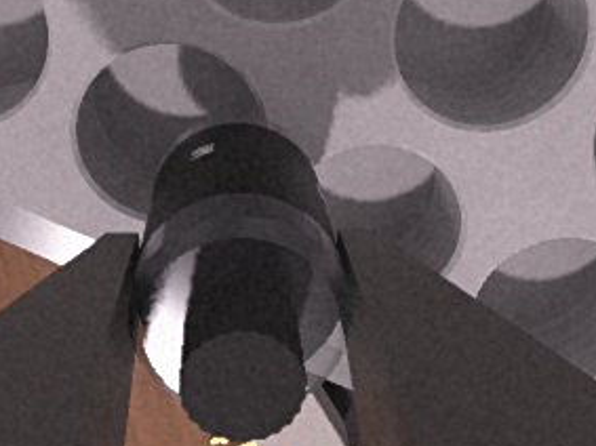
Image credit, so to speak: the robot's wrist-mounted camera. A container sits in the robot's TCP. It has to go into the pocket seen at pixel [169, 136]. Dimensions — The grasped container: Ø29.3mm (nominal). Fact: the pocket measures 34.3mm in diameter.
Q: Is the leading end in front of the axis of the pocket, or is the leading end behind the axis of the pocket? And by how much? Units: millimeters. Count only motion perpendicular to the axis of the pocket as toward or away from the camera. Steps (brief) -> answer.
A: Leading end at [236, 187], pocket at [169, 136]
Gap along the axis ≈ 2.6 mm
Pushed straight in, it lands at [236, 181]
Its miss has a component of 39.9 px away from the viewer
Scale that way ≈ 5.02 px/mm
Offset = 39.9 / 5.02 = 7.9 mm
=> behind, 7.9 mm

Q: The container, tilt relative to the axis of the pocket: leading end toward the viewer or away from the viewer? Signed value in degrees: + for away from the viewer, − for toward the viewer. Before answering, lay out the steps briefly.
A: If it were straight, the container would be seen about 25° from end-on
It's seen about 23° from end-on
Its tail end leans 25 - 23 = 2° toward the viewer, so its leading end points away from the viewer
=> 2
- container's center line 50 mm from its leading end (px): [241, 350]
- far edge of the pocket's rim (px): [163, 220]
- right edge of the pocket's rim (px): [262, 143]
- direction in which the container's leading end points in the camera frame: [-0.01, -0.26, 0.97]
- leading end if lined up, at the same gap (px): [168, 141]
